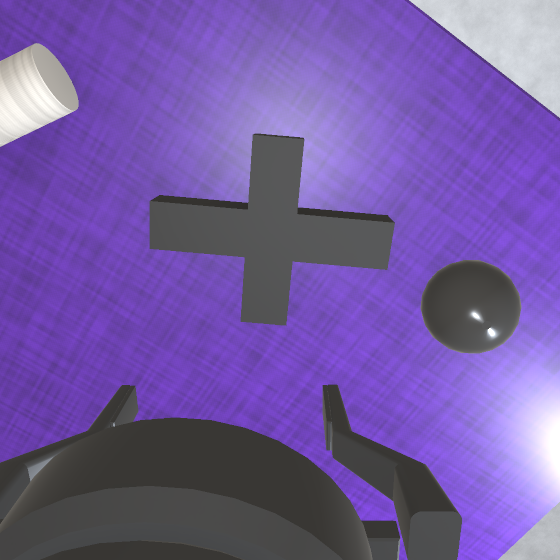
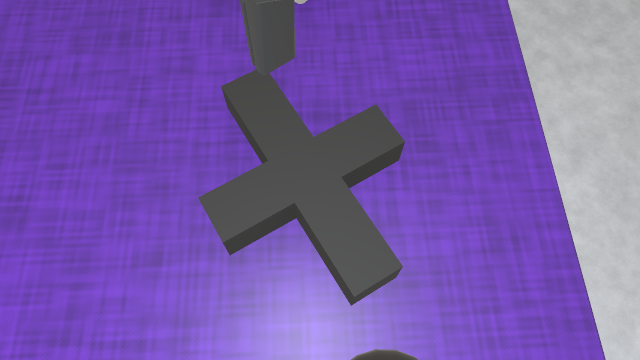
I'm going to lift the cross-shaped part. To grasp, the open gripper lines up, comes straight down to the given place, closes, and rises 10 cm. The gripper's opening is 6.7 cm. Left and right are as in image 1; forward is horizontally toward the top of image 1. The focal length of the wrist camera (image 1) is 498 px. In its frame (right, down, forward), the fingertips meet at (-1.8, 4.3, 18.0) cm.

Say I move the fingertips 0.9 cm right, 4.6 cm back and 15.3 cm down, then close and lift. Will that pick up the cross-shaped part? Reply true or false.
false
